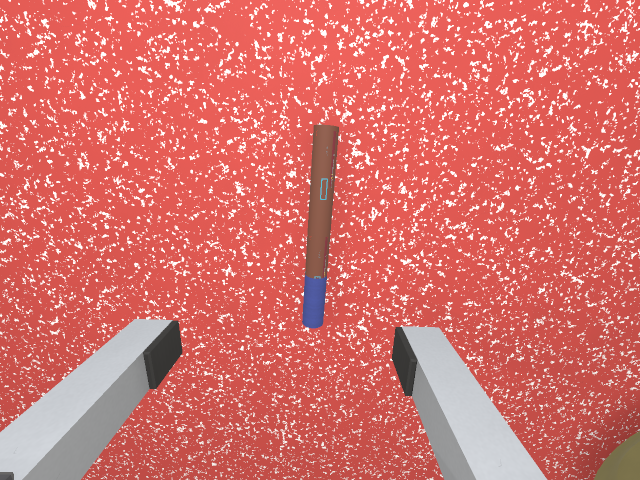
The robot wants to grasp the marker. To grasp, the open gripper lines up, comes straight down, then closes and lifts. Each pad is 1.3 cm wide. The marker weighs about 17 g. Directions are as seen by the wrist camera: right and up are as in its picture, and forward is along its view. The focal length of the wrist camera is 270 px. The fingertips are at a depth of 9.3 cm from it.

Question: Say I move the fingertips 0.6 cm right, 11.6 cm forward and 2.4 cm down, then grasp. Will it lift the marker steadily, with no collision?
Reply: Yes.
